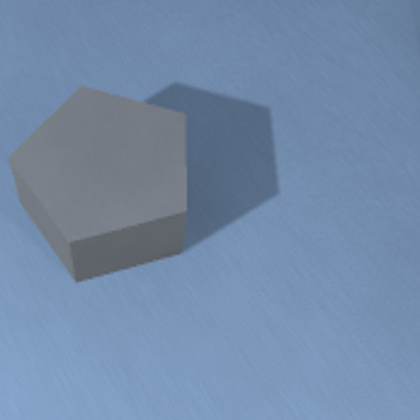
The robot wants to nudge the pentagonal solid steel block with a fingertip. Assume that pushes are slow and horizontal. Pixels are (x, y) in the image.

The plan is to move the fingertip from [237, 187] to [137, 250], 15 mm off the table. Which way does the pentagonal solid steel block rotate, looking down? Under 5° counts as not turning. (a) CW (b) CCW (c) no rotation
a
